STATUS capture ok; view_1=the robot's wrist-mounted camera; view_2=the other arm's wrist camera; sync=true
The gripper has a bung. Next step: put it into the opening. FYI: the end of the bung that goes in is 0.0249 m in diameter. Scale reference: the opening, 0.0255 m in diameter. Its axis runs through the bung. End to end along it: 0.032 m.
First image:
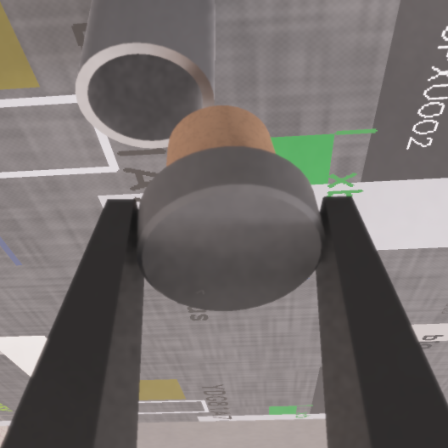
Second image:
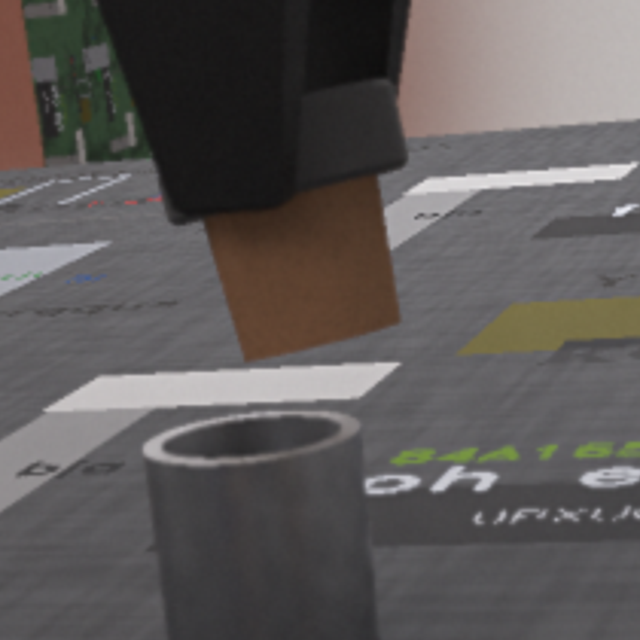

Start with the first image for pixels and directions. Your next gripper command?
Tilt the bung's tail end 3 degrees to the left and 10 degrees further from the camera, pivoting on its leading end. Move the bung 16.9 mm to the left and 3.8 mm nearer to the camera. Then guide it straight in.
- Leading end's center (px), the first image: [219, 149]
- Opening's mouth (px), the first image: [145, 101]
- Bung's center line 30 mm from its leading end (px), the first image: [231, 251]
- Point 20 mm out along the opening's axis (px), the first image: [138, 171]
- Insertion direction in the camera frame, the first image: [0.00, -0.86, 0.51]
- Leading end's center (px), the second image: [322, 341]
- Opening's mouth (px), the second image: [251, 436]
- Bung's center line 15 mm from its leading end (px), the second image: [298, 234]
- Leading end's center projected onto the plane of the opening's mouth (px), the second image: [329, 408]
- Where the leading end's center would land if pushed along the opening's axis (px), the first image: [219, 118]
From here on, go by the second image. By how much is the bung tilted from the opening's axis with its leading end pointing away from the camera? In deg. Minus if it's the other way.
-8
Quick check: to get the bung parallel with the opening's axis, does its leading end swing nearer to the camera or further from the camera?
Further
